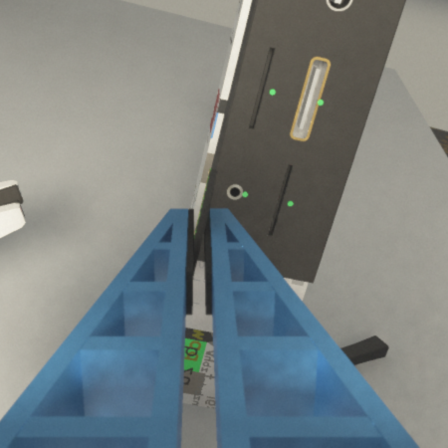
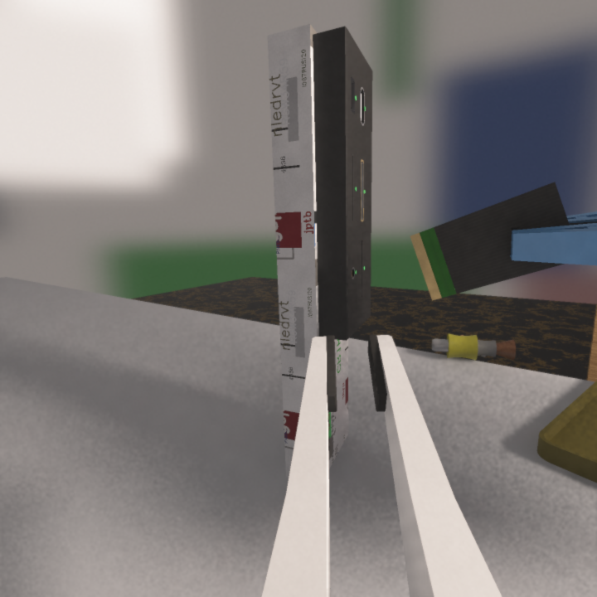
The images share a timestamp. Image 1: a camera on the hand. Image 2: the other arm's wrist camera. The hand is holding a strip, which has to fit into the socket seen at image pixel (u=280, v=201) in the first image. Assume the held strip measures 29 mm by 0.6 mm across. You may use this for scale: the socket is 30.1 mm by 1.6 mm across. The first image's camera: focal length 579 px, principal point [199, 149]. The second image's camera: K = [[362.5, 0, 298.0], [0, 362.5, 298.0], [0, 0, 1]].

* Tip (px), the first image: [200, 212]
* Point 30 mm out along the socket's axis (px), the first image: [291, 238]
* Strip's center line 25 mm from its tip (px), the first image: [201, 220]
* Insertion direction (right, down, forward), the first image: [0.01, -0.33, 0.94]
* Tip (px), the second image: [421, 268]
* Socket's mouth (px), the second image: [361, 268]
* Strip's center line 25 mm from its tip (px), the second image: [484, 247]
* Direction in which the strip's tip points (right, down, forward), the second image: [-0.82, 0.28, 0.49]
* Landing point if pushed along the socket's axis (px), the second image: [344, 267]
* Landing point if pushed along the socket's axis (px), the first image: [200, 173]

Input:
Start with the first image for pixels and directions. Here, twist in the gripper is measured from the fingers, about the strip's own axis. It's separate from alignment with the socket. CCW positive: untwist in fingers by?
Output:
+13°

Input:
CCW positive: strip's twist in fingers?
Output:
-13°

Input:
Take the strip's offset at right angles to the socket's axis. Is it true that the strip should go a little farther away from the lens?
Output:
Yes

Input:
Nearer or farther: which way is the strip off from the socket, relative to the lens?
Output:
Nearer

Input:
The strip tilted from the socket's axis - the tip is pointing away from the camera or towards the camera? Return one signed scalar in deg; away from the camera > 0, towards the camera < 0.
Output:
20

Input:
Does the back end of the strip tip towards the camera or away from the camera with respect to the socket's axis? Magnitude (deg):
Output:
20 degrees towards

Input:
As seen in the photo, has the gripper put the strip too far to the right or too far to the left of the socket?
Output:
It has put it too far to the left.

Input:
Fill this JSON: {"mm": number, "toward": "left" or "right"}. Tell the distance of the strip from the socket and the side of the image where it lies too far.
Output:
{"mm": 28, "toward": "left"}
